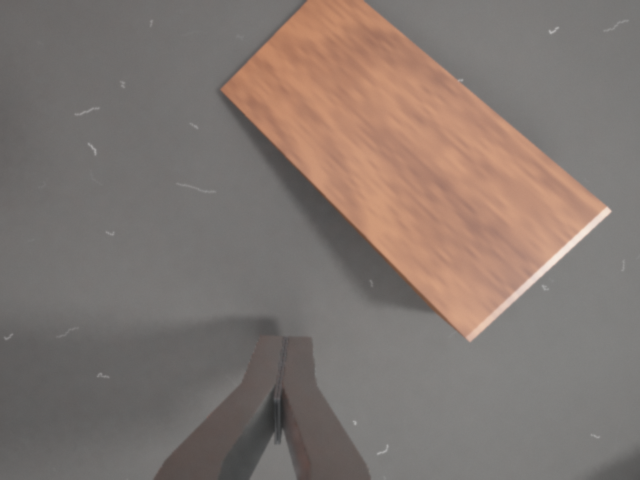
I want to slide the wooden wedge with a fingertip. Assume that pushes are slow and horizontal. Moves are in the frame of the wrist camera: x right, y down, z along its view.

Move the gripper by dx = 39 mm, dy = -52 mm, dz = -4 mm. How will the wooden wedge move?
It slides along with almost no turn.

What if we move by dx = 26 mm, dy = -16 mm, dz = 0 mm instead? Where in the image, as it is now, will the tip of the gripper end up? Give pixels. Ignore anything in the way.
[359, 312]
